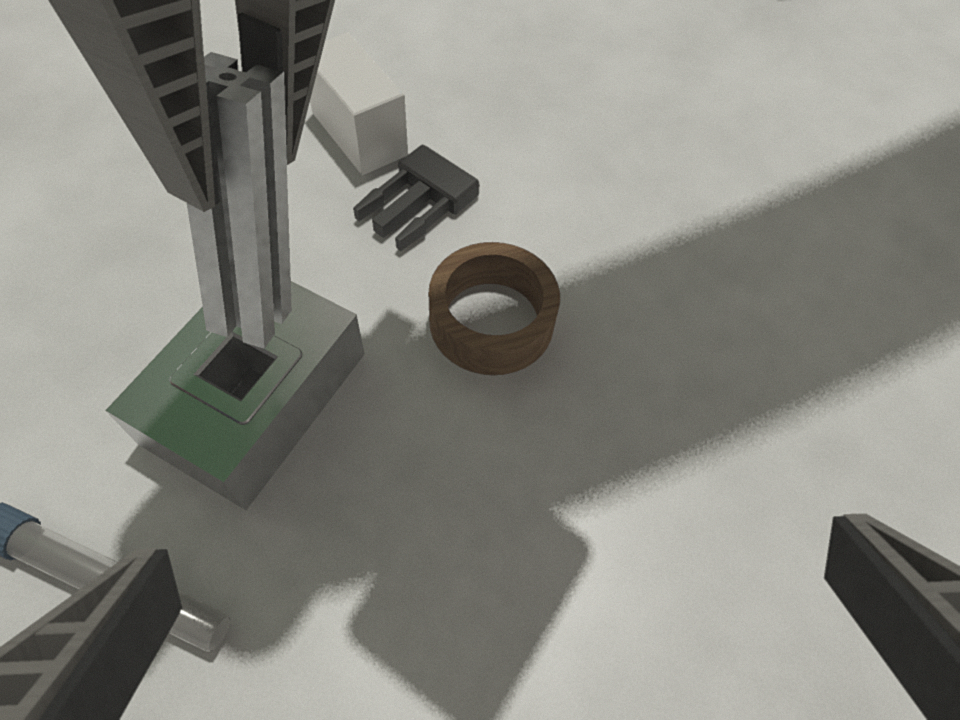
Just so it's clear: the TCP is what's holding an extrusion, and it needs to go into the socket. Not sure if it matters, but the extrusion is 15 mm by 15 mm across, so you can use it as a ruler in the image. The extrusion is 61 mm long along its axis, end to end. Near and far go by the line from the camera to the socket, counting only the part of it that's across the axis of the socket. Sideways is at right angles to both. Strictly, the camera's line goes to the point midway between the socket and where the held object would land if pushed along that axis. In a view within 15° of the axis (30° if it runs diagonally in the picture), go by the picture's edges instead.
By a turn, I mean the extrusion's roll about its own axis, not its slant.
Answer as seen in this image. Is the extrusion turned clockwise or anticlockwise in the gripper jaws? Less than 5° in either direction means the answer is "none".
Anticlockwise

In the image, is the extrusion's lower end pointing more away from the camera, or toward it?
Away

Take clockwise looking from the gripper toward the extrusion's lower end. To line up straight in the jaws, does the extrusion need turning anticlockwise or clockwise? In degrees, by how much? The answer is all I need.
15.3° clockwise
